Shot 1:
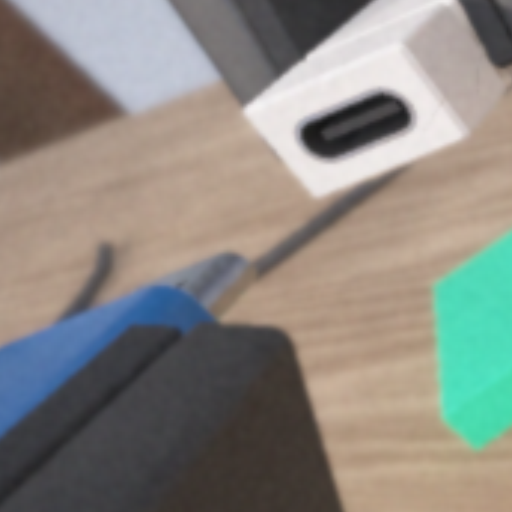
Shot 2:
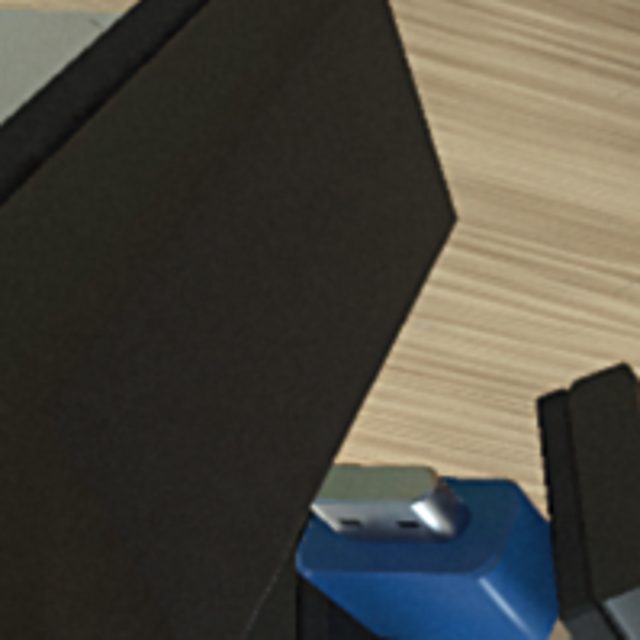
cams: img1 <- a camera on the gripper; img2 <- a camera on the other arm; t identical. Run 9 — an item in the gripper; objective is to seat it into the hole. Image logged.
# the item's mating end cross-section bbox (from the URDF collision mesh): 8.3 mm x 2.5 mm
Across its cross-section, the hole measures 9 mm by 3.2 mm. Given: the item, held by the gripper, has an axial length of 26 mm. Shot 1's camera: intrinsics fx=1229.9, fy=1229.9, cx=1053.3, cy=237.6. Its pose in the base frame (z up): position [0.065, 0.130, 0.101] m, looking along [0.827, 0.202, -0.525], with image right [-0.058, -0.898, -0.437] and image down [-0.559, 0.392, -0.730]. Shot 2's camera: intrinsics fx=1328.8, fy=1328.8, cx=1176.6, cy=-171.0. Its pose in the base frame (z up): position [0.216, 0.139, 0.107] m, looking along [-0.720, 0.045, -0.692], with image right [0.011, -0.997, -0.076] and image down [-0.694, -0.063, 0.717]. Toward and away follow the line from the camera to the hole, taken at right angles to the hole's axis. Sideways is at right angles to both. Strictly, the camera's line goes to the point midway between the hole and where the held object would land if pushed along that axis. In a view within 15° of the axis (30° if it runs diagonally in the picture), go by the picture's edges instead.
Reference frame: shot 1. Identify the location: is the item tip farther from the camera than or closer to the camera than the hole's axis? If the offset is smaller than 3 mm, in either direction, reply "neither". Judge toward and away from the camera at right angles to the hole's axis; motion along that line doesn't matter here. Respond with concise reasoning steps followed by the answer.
Shot 1: tip at (197, 282), hole at (355, 125)
Shot 2: tip at (368, 483), hole at (222, 336)
Let g be the gap along the axis, d the offset away from shot 1's camera, and s the offset downward in shot 1
s ≈ 0.0 mm
In shot 1 it looks 12.6 mm out along the axis: 0.62 g + 0.78 d = 12.6
In shot 2 it looks 12.9 mm out along the axis: 0.64 g - 0.74 d - 0.21 s = 12.9
Solving: g = 20.2 mm, d = 0.1 mm
Final answer: neither
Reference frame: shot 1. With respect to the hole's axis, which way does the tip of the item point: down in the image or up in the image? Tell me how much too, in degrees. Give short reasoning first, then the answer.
Tip at (197, 282)
10 mm back along its center line: (88, 391)
If it were straight, that would be at (88, 391)
The difference has a component of 0.0 px down in the image
At about 21.71 px/mm, that's 0.0 / 21.71 = 0.0 mm
Its back end leans asin(0.0 / 10) = 0° that way
Final answer: 0 deg
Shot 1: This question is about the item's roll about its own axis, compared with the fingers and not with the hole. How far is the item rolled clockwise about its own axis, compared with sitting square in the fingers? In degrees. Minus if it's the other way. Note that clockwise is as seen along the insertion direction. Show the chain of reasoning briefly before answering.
Across its tip, its midline runs from (182, 266) to (213, 298)
Square in the fingers, that would run from (191, 265) to (204, 300)
So it's rolled about 25° counterclockwise
Final answer: -25
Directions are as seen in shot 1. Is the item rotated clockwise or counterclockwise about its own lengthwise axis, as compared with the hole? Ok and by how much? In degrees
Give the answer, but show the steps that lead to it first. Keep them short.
Across its tip, its midline runs from (182, 266) to (213, 298)
Matched to the hole, that would run from (182, 266) to (213, 298)
So it's rolled about 0°
Final answer: 0 deg
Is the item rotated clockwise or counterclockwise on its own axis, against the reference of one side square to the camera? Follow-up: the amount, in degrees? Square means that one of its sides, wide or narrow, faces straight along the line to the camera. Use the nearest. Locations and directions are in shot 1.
Clockwise, 18 deg
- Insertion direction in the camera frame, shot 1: [-0.02, -0.54, 0.84]
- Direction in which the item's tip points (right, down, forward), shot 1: [-0.02, -0.54, 0.84]
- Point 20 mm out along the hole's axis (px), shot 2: (366, 481)
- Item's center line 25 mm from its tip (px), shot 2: (493, 608)
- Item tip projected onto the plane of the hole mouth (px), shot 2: (222, 336)
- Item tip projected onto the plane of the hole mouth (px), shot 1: (355, 125)
